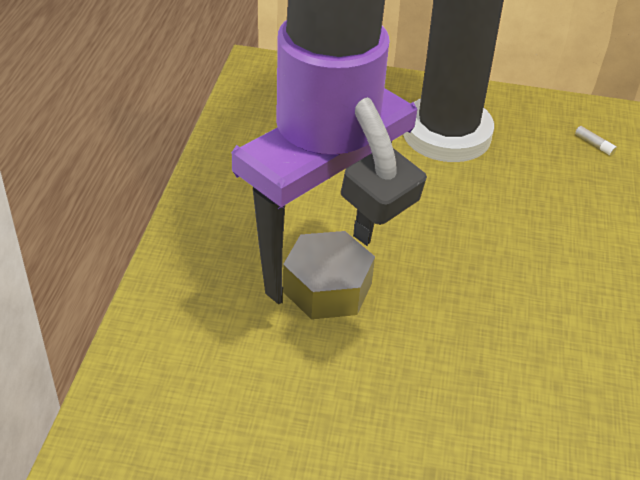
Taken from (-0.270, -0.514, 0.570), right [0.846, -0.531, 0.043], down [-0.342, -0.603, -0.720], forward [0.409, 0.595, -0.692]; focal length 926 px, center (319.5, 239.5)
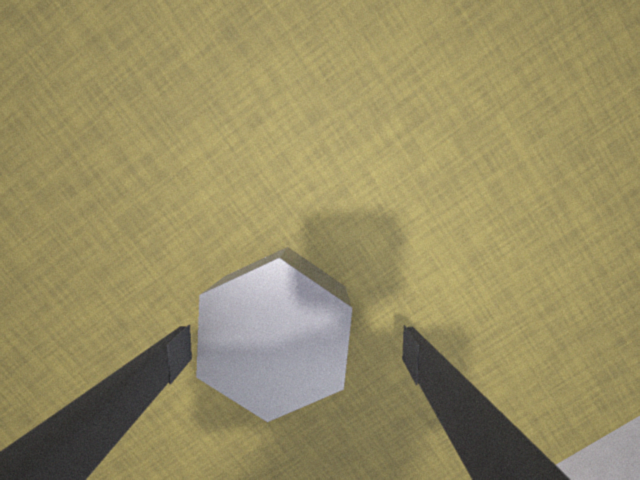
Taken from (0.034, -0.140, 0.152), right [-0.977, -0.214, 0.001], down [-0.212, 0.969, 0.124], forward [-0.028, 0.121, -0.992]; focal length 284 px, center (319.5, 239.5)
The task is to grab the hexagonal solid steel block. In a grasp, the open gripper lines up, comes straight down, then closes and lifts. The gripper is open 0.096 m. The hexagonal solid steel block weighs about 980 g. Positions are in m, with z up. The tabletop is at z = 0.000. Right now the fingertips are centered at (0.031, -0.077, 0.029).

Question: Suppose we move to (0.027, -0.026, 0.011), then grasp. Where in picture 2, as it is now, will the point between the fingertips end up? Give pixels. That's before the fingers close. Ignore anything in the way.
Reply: (287, 414)

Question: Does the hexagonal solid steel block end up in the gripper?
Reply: No.

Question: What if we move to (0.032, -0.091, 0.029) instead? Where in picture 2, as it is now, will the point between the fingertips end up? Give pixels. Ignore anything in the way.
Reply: (301, 313)

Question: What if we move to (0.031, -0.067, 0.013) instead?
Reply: (295, 344)

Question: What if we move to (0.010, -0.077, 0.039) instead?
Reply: (343, 363)

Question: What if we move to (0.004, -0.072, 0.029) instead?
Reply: (352, 365)

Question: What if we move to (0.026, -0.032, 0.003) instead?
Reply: (292, 395)
